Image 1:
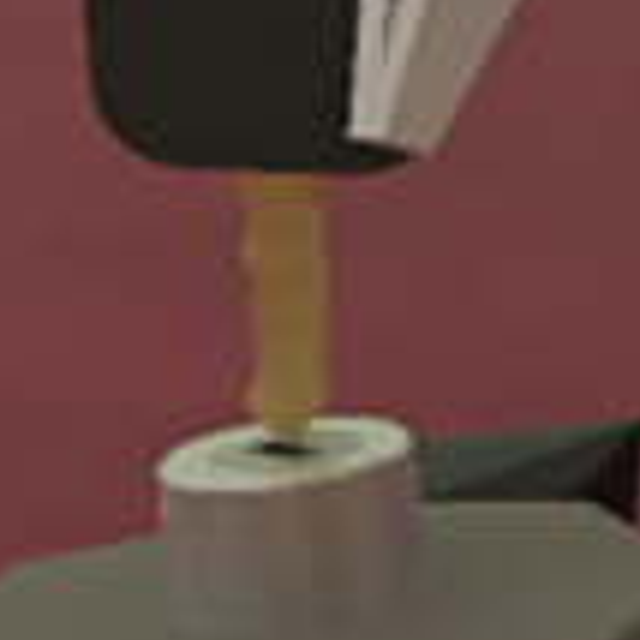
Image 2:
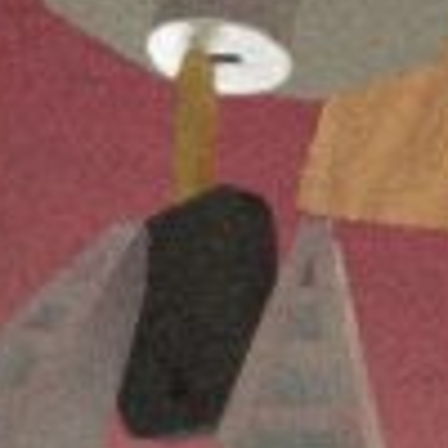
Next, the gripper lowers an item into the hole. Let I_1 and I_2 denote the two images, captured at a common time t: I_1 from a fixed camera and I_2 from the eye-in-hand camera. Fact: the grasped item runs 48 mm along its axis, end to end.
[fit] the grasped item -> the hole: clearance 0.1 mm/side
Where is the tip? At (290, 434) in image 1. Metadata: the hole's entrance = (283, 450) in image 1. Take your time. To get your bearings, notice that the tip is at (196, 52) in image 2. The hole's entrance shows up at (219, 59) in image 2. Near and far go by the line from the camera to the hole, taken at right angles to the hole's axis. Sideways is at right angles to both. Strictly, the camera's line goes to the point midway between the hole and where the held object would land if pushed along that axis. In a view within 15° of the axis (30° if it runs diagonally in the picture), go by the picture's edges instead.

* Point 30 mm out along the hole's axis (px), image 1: (232, 57)
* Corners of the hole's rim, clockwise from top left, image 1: (242, 451), (270, 441), (325, 450), (297, 459)
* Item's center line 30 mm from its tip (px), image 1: (267, 49)
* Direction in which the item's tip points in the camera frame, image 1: [0.03, 0.95, 0.31]
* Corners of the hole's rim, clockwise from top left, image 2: (192, 54), (237, 52), (245, 63), (201, 65)
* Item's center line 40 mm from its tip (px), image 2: (192, 363)
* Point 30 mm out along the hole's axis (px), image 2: (189, 284)
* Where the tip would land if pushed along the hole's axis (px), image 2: (196, 50)
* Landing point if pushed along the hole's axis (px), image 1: (291, 438)
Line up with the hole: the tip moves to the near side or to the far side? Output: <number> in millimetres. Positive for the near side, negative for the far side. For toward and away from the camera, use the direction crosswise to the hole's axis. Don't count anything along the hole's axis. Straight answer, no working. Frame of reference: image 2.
-1
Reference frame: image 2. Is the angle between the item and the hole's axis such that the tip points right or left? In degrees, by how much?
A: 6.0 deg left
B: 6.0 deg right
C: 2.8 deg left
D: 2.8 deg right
A
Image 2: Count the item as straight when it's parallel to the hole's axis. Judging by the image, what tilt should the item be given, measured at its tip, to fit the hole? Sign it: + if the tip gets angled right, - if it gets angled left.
6.0°
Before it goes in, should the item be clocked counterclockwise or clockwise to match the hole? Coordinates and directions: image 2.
clockwise
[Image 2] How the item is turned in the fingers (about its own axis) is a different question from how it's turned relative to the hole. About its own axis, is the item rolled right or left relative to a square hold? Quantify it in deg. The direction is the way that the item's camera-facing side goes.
Left, 31.2 deg
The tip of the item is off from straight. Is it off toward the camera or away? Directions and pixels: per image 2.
away
